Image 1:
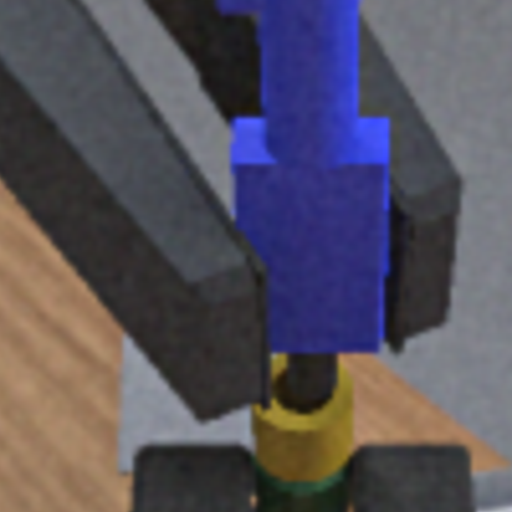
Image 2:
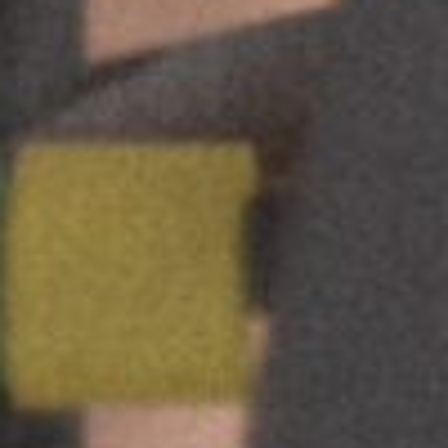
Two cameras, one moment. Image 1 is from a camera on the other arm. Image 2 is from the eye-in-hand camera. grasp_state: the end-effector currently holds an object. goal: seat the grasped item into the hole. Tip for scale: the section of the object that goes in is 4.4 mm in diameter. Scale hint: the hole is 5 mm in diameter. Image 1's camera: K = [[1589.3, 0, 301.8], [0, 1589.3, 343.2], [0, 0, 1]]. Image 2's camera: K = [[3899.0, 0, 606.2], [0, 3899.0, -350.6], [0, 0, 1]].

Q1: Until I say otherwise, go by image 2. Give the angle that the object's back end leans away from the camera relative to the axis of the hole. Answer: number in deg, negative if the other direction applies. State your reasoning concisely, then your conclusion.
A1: If it were straight, the object would be seen about 85° from end-on
It's seen about 84° from end-on
Its back end leans 85 - 84 = 1° towards the camera, so its tip points away from the camera
=> -1
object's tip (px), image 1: (313, 379)
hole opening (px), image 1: (302, 389)
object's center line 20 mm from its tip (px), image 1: (311, 212)
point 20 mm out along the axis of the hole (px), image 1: (302, 226)
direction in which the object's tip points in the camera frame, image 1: [0.01, 0.65, 0.76]
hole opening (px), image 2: (245, 275)
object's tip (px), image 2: (249, 251)
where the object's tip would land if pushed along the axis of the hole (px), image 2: (243, 251)
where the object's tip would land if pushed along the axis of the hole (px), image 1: (313, 381)
